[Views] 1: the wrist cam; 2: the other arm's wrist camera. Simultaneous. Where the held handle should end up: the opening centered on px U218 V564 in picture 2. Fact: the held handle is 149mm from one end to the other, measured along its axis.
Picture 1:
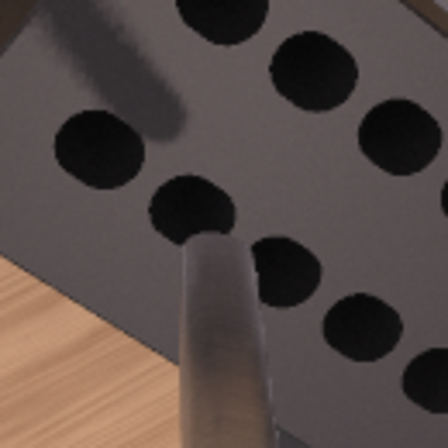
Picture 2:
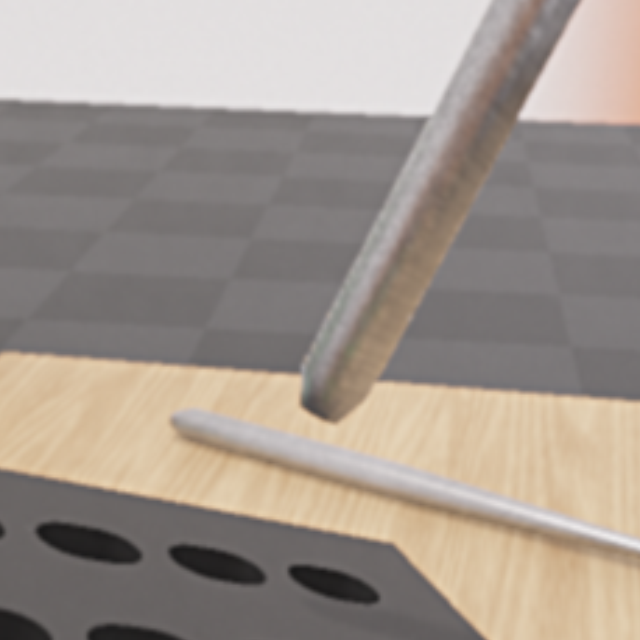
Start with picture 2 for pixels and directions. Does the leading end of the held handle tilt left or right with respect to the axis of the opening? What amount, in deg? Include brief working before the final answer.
Leading end at (317, 415)
30 mm back along its center line: (454, 156)
If it were straight, that would be at (412, 134)
The difference has a component of 47.9 px right
At about 9.71 px/mm, that's 47.9 / 9.71 = 4.9 mm
Its tail end leans asin(4.9 / 30) = 9° that way, so its leading end points left
=> Left, 9 degrees
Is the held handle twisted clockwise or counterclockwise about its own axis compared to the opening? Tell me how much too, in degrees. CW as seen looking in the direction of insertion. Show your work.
Across its leading end, its midline runs from (305, 406) to (330, 423)
Matched to the opening, that would run from (311, 409) to (324, 421)
So it's rolled about 28° counterclockwise
=> Counterclockwise, 28 degrees
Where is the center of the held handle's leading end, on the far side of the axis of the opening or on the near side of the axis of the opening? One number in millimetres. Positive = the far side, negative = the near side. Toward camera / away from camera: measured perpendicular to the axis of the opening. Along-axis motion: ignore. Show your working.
Picture 2: leading end at (317, 415), opening at (218, 564)
Picture 1: leading end at (215, 248), opening at (192, 213)
Let g be the gap along the axis, d the offset away from picture 2's camera, and s the offset to the right in picture 2
s ≈ 5.6 mm
In picture 2 it looks 19.4 mm out along the axis: 0.94 g + 0.34 d - 0.01 s = 19.4
In picture 1 it looks 1.2 mm across the axis (right is positive): -0.99 d - 0.13 s = 1.2
Solving: g = 21.4 mm, d = -1.9 mm
=> -1.9
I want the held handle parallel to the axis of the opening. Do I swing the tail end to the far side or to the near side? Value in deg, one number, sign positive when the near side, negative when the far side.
5
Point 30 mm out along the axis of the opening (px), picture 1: (232, 325)
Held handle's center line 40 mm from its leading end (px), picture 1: (226, 399)
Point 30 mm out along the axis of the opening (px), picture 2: (295, 319)
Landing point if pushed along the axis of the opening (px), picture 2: (260, 585)
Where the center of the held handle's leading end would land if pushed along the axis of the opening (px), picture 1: (188, 174)
